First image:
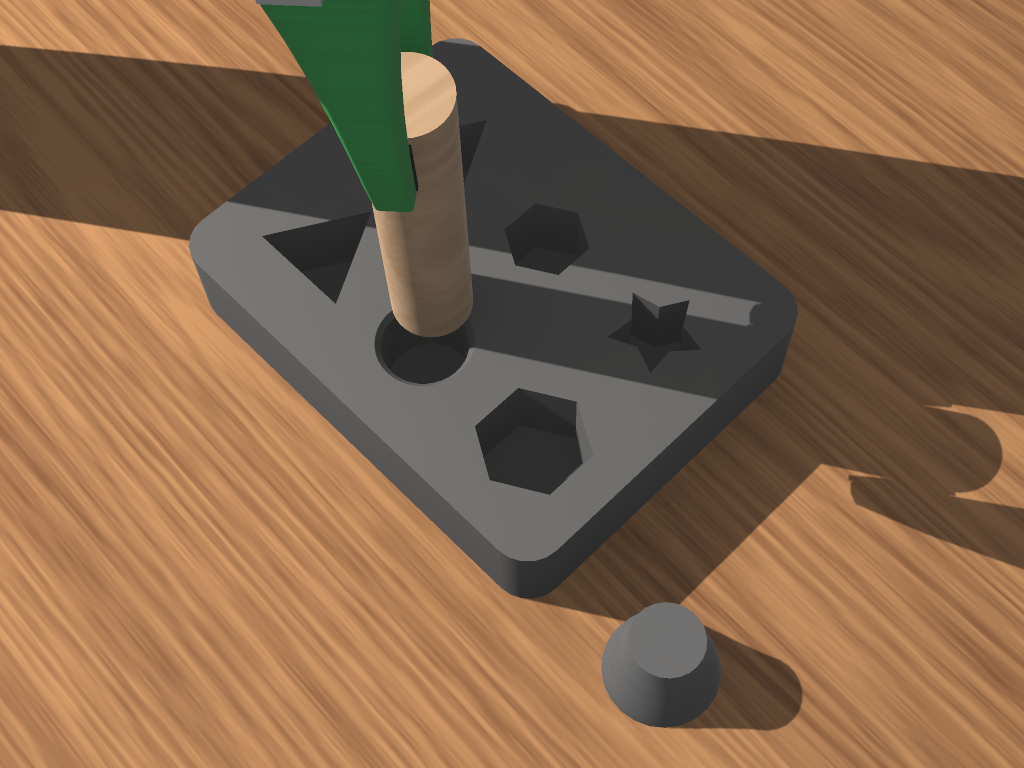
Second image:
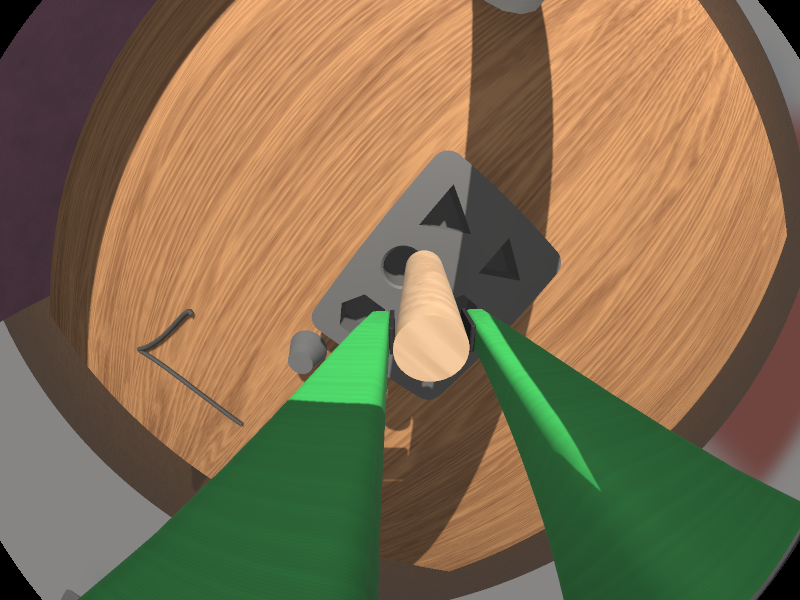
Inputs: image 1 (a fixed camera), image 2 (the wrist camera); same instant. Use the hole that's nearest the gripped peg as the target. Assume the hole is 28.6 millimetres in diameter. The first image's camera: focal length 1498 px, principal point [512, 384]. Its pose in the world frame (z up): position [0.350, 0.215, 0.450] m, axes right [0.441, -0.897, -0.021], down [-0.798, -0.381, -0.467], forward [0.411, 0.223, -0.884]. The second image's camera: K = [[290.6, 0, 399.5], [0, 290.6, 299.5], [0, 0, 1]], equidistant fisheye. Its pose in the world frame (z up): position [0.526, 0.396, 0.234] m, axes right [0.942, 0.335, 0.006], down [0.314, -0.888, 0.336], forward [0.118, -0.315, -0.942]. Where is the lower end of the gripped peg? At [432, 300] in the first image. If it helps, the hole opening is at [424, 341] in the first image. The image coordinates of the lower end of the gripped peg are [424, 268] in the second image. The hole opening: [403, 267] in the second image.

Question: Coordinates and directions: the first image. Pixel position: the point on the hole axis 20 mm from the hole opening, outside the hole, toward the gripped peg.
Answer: [419, 309]
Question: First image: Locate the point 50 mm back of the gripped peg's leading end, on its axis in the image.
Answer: [421, 221]
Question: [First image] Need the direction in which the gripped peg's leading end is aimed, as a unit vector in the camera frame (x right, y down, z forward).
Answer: [0.01, 0.41, 0.91]
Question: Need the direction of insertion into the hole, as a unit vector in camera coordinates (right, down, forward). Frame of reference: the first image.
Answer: [0.02, 0.47, 0.88]
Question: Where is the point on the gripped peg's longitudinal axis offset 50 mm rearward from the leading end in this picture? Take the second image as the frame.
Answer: [426, 291]
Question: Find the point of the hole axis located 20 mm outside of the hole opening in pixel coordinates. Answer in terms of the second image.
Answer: [403, 274]
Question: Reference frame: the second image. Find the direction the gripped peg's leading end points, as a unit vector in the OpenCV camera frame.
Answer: [0.06, -0.35, 0.94]
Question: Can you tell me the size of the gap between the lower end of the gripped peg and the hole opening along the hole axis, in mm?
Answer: 1.0 mm
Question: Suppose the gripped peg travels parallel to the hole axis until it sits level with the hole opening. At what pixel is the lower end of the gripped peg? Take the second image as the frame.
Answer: [424, 268]
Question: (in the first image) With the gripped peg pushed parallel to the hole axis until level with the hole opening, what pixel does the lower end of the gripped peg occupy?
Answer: [432, 301]
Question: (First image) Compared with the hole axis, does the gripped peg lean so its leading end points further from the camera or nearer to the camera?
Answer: further
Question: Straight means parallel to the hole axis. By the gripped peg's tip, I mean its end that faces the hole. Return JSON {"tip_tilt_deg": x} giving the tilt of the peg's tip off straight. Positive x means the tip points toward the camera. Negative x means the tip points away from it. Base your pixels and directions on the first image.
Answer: {"tip_tilt_deg": -4}
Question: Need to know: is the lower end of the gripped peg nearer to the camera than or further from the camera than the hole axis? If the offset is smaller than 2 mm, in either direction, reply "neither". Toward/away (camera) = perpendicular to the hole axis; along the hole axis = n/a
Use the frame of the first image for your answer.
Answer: further
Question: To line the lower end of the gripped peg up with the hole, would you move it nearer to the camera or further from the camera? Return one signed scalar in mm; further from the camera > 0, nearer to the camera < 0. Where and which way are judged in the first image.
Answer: -14.3
